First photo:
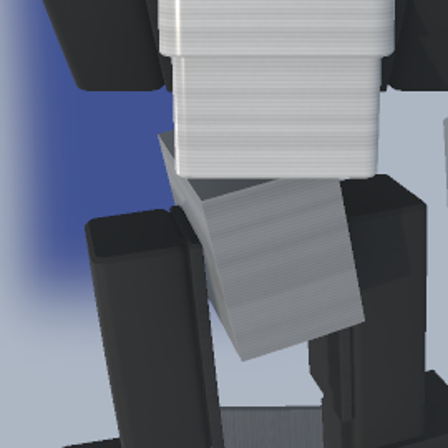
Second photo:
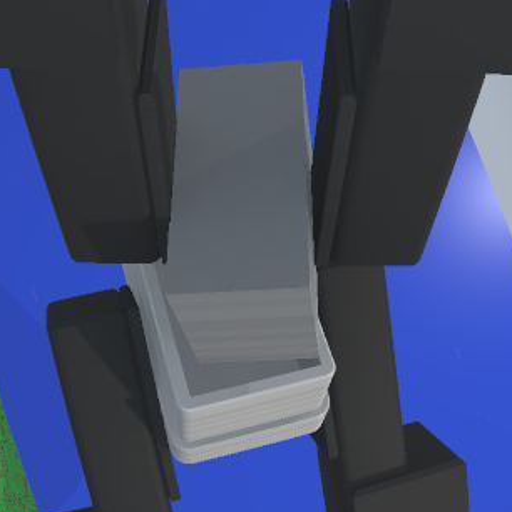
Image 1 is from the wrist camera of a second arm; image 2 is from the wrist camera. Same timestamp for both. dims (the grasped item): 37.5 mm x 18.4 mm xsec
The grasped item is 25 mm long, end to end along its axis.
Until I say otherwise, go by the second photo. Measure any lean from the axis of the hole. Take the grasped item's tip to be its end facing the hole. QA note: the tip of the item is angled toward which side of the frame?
Right
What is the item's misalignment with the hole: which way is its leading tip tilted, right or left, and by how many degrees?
Right, 11 degrees
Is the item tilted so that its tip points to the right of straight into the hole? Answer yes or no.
yes
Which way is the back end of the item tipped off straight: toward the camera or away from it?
The back end is tipped toward the camera.
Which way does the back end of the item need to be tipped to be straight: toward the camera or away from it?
The back end needs to be tipped away from the camera.
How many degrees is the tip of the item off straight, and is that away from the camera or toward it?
3°, away from the camera
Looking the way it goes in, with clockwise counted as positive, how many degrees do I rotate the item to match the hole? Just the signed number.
-17
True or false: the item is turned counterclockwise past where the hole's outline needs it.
False
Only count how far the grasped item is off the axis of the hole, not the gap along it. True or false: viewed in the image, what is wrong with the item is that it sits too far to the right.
True
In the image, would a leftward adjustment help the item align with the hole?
Yes
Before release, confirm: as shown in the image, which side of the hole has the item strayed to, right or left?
Right
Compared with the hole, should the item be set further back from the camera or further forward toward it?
Further forward
